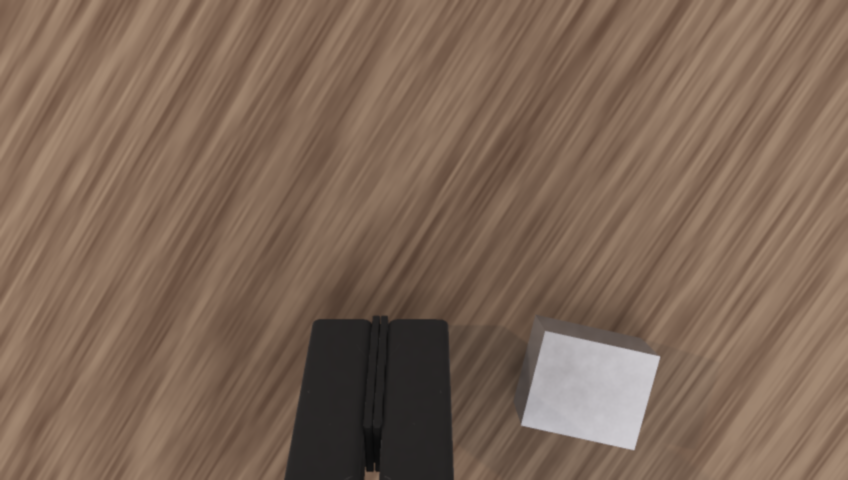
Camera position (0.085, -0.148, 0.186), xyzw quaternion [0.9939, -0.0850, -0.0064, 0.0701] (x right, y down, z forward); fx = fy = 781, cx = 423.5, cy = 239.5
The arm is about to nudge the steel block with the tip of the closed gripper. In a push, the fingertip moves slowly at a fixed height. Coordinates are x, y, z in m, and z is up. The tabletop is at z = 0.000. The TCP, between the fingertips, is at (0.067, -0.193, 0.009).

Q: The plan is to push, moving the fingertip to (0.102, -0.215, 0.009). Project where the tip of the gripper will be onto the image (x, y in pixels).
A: (543, 401)

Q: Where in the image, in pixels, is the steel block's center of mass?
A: (583, 380)

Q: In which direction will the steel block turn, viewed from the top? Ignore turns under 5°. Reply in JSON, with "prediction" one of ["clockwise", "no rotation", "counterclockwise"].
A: {"prediction": "counterclockwise"}
